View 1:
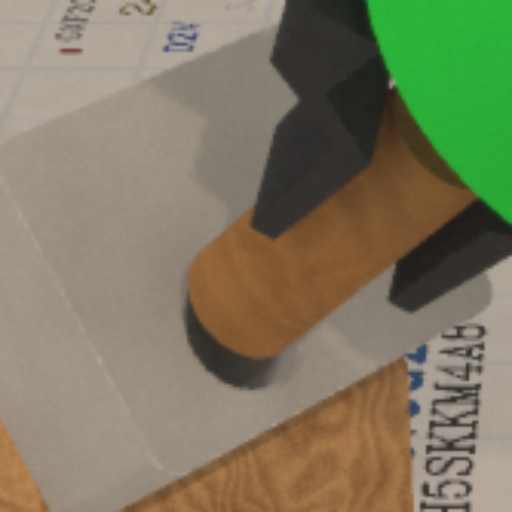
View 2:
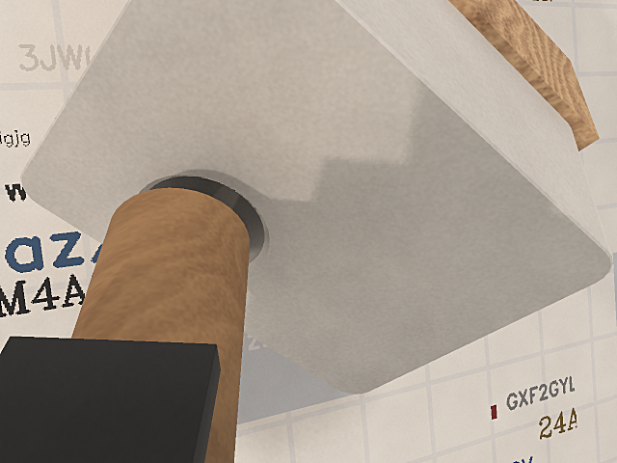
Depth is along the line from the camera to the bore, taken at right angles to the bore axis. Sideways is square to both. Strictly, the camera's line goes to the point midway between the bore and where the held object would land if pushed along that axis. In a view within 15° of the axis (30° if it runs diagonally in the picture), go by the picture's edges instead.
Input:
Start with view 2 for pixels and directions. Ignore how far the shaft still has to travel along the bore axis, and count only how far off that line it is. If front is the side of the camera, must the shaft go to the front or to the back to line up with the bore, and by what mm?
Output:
To the back, 4.6 mm.
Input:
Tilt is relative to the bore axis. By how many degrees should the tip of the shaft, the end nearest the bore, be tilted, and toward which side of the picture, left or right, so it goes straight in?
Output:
9.3° to the right
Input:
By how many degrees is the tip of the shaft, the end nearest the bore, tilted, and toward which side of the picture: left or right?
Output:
9.3° to the left
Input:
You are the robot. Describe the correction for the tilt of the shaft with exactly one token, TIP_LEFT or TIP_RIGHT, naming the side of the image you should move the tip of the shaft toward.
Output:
TIP_RIGHT
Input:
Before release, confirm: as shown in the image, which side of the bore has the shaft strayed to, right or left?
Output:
Left
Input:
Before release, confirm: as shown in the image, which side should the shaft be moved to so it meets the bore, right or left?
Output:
Right
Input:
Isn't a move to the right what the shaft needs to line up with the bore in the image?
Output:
Yes
